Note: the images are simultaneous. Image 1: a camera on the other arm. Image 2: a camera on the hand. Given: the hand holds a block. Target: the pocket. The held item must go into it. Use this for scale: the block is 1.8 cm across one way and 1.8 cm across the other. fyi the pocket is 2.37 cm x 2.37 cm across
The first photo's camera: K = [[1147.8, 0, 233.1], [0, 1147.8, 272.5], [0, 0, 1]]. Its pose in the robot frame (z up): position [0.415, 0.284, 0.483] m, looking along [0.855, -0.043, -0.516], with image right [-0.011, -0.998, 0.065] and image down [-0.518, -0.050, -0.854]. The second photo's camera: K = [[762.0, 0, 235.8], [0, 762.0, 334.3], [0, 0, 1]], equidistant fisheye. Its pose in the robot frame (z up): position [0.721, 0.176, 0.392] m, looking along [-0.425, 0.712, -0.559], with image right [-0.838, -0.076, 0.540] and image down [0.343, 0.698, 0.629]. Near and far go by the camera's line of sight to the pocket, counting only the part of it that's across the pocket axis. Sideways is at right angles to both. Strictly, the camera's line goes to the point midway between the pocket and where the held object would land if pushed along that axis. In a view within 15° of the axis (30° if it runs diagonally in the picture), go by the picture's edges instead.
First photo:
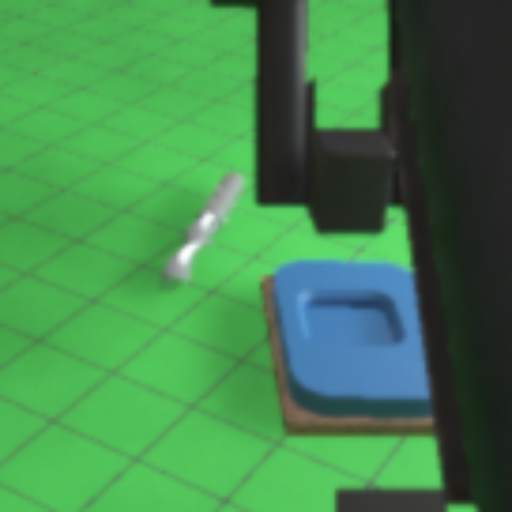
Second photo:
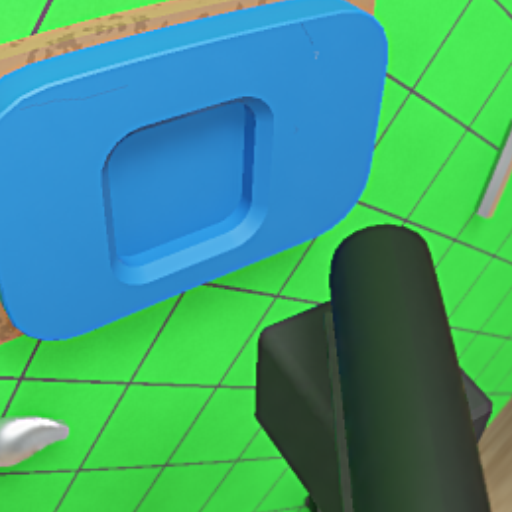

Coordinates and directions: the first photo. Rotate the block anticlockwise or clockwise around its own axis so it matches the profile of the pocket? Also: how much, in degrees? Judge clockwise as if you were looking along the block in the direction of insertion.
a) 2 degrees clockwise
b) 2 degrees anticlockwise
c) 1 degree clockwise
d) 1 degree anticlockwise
a
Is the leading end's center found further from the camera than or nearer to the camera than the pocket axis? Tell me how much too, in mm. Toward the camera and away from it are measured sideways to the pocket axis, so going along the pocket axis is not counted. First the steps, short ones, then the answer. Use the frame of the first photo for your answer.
The first photo: leading end at (343, 220), pocket at (350, 316)
The second photo: leading end at (314, 349), pocket at (192, 193)
Let g be the gap along the axis, d the offset away from the first photo's camera, and s the offset to the right in the first photo
s ≈ -5.0 mm
In the first photo it looks 24.1 mm out along the axis: 0.84 g + 0.54 d + 0.01 s = 24.1
In the second photo it looks 24.4 mm out along the axis: 0.72 g - 0.5 d - 0.48 s = 24.4
Solving: g = 29.6 mm, d = -1.4 mm
Final answer: nearer, 1.4 mm
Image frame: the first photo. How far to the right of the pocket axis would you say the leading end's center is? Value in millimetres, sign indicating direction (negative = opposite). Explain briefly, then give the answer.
Leading end at (343, 220), pocket at (350, 316)
Gap along the axis ≈ 29.6 mm
Pushed straight in, it lands at (331, 317)
Its miss has a component of 18.7 px to the left
Scale that way ≈ 3.72 px/mm
Offset = 18.7 / 3.72 = 5.0 mm
Final answer: -5.0
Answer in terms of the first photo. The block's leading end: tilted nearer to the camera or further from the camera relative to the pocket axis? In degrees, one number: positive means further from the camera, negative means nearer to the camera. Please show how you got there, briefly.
If it were straight, the block would be seen about 62° from end-on
It's seen about 65° from end-on
Its rear end leans 65 - 62 = 3° further from the camera, so its leading end points nearer to the camera
Final answer: -3
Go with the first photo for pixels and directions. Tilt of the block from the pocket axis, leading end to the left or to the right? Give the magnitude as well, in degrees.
right, 1 degree
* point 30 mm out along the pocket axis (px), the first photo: (363, 219)
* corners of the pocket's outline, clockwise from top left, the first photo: (301, 292), (385, 294), (401, 342), (312, 341)
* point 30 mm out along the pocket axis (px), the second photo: (318, 323)
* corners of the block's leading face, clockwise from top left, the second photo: (259, 329), (375, 280), (359, 365), (256, 413)
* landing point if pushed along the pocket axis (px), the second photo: (194, 221)
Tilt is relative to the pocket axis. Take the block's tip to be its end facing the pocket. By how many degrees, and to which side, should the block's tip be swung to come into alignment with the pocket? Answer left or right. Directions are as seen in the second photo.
3 degrees, left
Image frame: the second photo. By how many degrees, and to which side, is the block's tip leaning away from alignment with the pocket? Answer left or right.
3 degrees, right
